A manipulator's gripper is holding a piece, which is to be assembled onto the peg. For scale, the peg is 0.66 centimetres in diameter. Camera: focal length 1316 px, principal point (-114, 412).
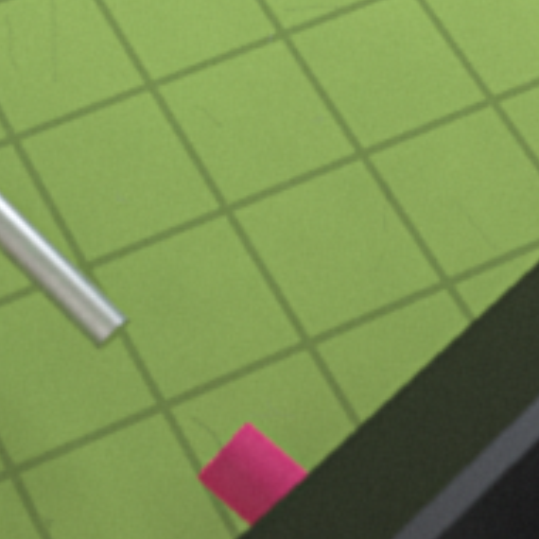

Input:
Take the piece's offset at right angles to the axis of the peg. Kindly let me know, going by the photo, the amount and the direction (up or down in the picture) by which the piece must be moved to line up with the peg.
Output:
Up, 0.8 mm
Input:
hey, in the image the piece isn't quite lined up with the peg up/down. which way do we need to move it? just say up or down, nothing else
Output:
up
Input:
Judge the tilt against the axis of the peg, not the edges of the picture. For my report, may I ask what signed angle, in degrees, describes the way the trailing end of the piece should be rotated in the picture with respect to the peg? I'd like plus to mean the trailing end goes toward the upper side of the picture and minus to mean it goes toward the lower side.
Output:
-4°
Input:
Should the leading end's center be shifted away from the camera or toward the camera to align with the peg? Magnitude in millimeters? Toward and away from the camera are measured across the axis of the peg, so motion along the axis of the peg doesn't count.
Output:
Can't tell exactly from this view: probably between 6.0 mm toward and 4.0 mm away. A closer look or another angle would help.
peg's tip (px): (113, 334)
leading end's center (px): (221, 449)
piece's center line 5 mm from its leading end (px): (247, 472)
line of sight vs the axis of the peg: 80°
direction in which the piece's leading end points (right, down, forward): [-0.72, -0.66, 0.21]
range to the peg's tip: 20.0 cm
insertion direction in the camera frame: [-0.66, -0.71, 0.25]
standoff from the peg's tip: 23.0 mm
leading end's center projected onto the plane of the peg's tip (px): (111, 340)
